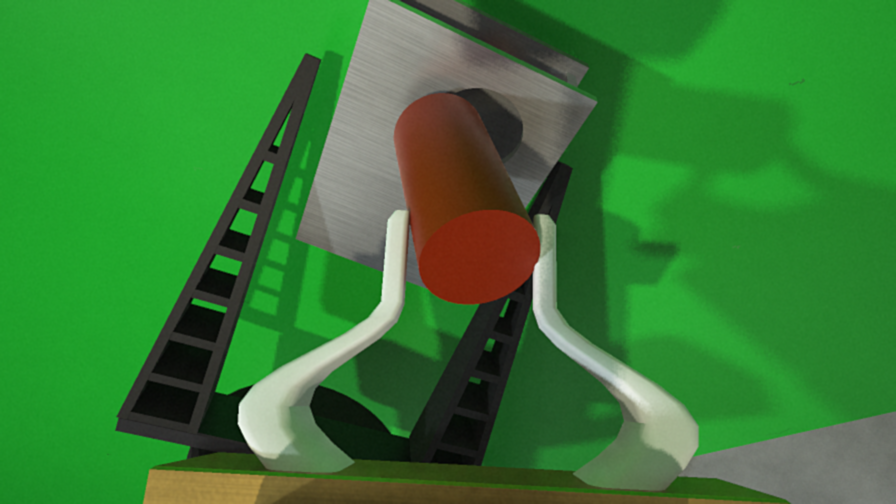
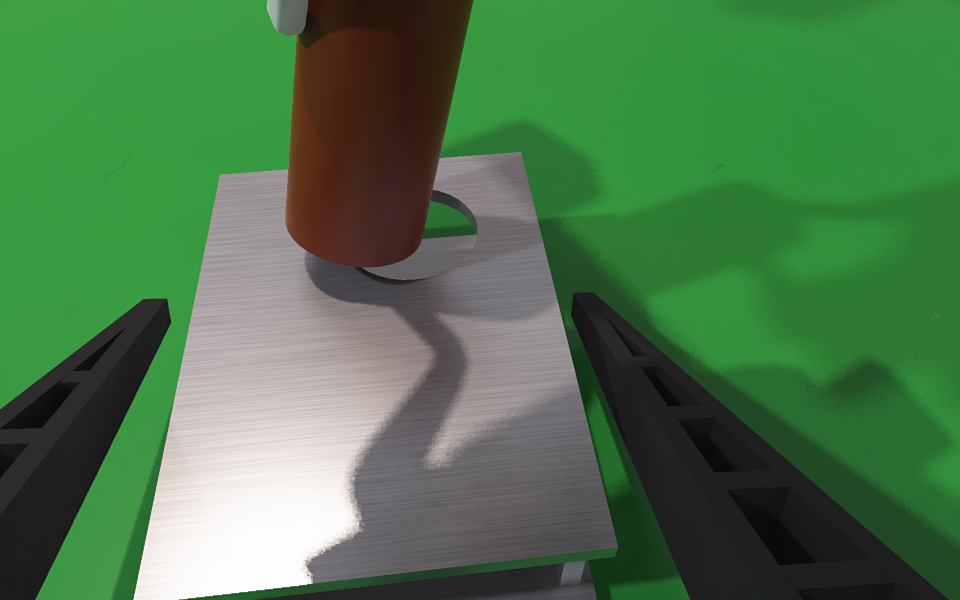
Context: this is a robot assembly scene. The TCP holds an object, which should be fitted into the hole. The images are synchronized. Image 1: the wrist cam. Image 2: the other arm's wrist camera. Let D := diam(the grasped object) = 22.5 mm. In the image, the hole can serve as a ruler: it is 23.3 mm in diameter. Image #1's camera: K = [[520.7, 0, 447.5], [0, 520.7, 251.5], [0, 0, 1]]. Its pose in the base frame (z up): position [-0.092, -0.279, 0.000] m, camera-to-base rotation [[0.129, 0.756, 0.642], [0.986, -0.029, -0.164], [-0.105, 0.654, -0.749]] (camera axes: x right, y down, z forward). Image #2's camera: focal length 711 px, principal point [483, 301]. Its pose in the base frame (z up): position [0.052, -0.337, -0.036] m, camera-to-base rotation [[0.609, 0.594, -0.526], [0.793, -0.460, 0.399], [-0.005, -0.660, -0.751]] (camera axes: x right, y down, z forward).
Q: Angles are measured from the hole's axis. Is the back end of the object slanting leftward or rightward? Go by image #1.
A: It slants rightward.

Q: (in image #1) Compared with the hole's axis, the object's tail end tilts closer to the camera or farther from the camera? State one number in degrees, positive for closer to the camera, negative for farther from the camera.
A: 3

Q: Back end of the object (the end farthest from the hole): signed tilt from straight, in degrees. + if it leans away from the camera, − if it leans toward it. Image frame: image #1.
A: -3°

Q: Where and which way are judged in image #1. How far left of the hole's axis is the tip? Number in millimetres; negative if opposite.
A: 9

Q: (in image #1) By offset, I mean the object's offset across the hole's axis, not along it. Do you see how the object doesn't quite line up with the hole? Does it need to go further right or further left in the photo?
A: It needs to go further right.

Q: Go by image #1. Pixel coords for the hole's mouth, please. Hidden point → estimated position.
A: [477, 131]

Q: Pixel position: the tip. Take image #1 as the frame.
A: [438, 136]

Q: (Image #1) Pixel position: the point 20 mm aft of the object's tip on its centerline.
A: [453, 179]

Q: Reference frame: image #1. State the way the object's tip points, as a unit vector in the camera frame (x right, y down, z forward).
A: [-0.17, -0.64, 0.75]

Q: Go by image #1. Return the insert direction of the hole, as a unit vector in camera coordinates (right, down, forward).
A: [0.11, -0.65, 0.75]

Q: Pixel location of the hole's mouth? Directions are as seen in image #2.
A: [410, 231]

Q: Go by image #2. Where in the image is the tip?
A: [355, 224]

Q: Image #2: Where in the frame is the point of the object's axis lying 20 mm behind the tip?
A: [370, 114]

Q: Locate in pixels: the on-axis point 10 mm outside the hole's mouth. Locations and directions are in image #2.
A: [405, 186]

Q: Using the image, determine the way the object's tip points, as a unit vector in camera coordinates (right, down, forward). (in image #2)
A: [-0.23, 0.75, 0.63]

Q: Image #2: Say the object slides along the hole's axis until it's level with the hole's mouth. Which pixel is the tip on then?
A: [359, 246]

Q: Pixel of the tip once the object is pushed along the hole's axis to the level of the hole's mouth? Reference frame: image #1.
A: [441, 126]

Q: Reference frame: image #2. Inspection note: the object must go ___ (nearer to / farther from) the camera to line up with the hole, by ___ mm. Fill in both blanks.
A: Farther from, 2 mm

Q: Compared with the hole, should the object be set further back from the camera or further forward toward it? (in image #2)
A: Further back
